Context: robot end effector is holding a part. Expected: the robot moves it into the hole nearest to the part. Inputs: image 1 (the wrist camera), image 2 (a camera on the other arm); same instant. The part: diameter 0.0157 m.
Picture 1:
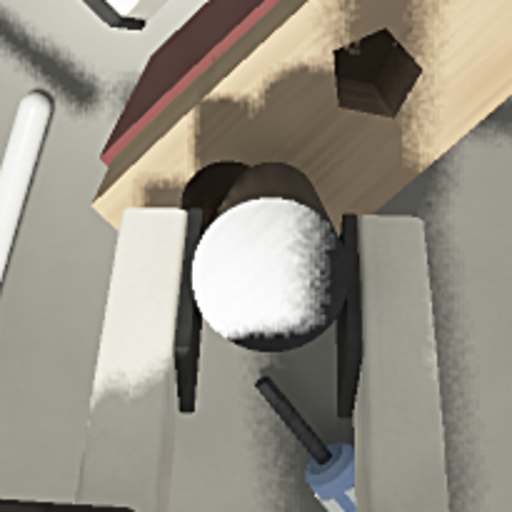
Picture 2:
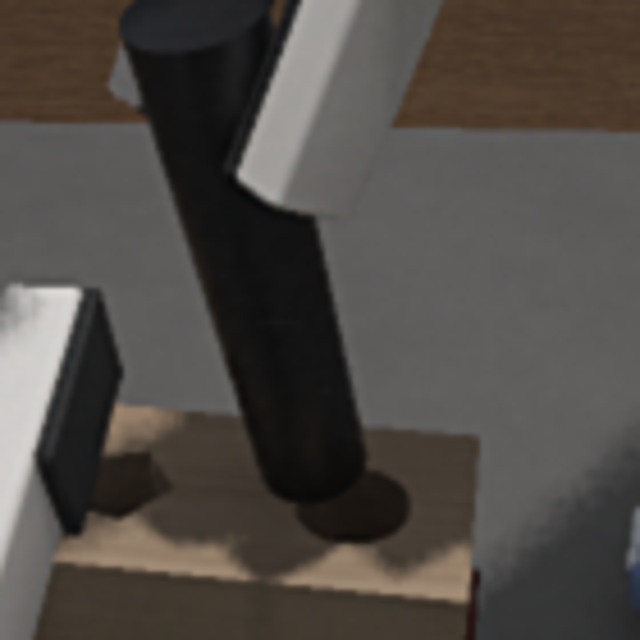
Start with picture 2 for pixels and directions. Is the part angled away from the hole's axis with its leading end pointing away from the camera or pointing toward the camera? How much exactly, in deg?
10° away

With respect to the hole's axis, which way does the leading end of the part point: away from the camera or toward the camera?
Away

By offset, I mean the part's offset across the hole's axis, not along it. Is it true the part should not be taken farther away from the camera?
Yes

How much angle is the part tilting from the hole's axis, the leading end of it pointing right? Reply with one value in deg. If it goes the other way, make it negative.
9

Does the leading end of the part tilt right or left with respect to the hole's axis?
Right
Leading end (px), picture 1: (272, 207)
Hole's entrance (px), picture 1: (228, 206)
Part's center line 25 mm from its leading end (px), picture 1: (272, 224)
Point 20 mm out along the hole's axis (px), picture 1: (226, 247)
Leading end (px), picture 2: (313, 461)
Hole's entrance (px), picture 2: (352, 504)
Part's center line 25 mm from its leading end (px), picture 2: (280, 336)
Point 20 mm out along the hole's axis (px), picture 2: (354, 391)
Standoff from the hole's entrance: 4 mm
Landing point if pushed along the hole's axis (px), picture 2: (313, 480)
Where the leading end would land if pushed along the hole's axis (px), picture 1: (272, 200)
